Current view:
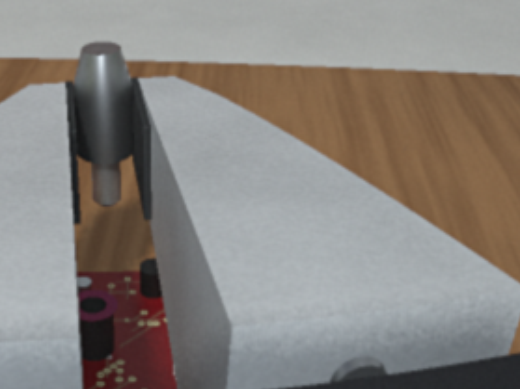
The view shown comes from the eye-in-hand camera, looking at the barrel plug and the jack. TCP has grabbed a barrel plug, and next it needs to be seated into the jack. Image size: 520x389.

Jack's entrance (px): [92, 305]
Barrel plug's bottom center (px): [107, 201]
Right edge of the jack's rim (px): [106, 304]
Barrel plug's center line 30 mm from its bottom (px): [101, 54]
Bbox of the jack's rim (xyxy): [79, 296, 106, 313]
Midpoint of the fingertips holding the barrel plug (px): [103, 122]
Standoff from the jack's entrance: 25.1 mm
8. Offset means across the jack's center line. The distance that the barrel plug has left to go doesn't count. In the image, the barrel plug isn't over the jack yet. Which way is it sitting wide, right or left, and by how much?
Right, 3.6 mm
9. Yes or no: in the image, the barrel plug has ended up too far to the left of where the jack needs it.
No
